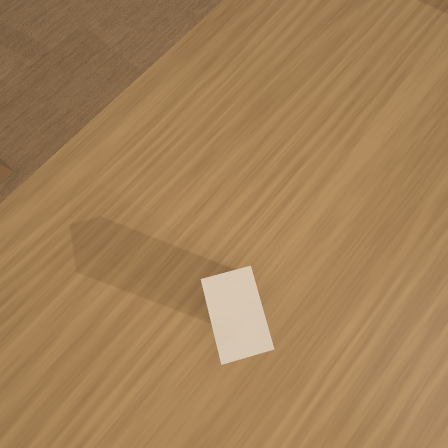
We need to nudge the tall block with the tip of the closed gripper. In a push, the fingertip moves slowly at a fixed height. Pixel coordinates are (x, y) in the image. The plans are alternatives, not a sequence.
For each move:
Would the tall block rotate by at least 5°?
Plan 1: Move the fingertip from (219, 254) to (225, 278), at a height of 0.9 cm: No
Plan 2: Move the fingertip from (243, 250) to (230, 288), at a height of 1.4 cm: No
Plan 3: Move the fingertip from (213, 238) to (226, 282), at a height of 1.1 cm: No
